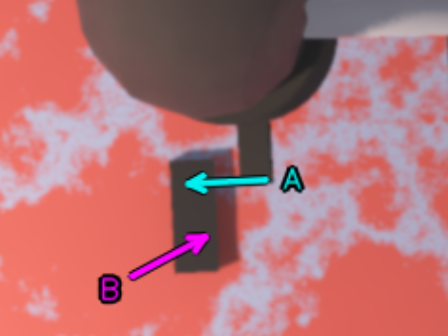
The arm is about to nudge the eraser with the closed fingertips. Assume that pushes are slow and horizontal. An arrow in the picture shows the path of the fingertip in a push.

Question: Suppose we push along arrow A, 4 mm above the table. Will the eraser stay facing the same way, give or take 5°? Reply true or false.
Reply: false

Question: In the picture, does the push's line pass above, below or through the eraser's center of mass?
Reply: Above it

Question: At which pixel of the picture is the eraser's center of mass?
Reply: (194, 215)

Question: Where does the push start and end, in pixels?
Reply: From (265, 180) to (188, 183)
